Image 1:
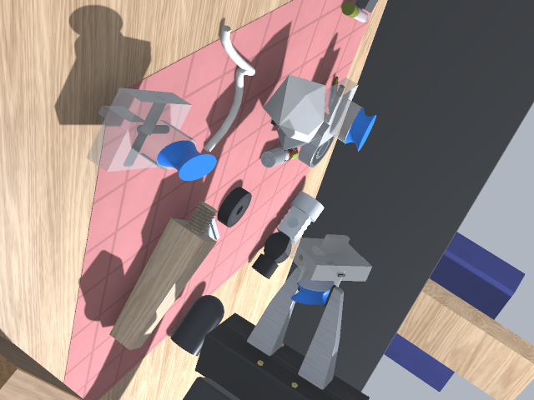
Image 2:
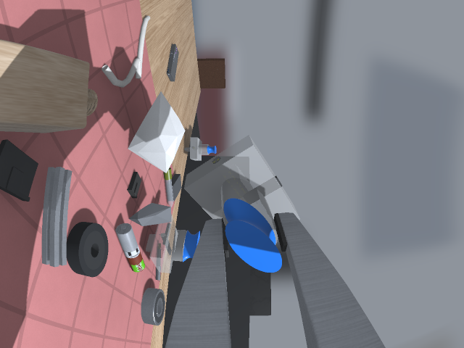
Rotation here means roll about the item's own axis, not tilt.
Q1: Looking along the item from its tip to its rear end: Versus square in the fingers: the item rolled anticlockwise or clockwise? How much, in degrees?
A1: Clockwise, 31°

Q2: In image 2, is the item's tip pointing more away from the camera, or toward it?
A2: Away
